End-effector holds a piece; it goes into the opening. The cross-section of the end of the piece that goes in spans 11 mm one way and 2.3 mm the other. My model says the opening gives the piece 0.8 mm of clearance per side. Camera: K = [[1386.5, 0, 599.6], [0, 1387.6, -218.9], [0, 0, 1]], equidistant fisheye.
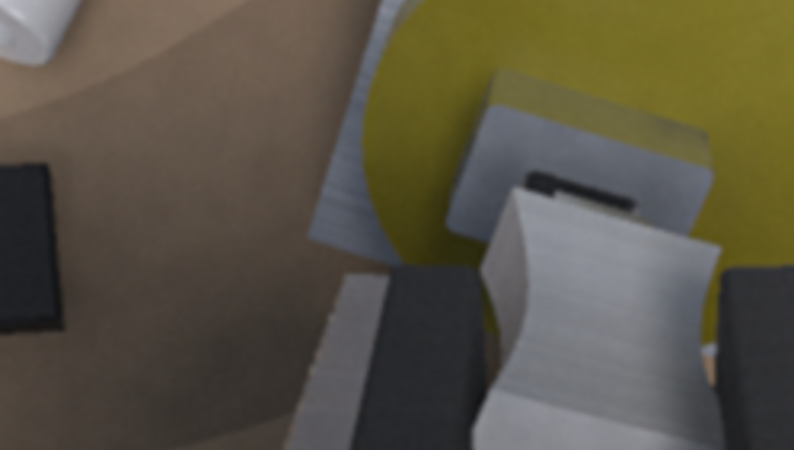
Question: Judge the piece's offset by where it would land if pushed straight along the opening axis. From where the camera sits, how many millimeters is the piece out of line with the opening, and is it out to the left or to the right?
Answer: 2 mm, to the right

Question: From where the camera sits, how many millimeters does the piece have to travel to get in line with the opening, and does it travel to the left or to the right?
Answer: 2 mm, to the left

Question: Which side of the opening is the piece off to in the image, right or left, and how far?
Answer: Right, 2 mm

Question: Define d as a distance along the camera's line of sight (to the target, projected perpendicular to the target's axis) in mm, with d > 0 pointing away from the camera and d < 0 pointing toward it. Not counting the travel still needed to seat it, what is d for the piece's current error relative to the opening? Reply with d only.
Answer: -3

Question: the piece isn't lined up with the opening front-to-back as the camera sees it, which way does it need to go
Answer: back, away from the camera

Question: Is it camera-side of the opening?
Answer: Yes.

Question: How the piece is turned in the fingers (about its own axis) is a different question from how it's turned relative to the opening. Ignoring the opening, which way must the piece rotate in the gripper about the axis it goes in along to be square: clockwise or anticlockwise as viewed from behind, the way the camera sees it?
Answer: anticlockwise

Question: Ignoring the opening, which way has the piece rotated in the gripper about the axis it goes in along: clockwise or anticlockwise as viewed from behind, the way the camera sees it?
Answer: clockwise

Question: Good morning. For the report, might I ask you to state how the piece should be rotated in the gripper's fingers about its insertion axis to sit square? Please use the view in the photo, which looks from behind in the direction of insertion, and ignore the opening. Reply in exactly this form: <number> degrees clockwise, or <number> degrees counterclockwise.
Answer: 19.5 degrees counterclockwise
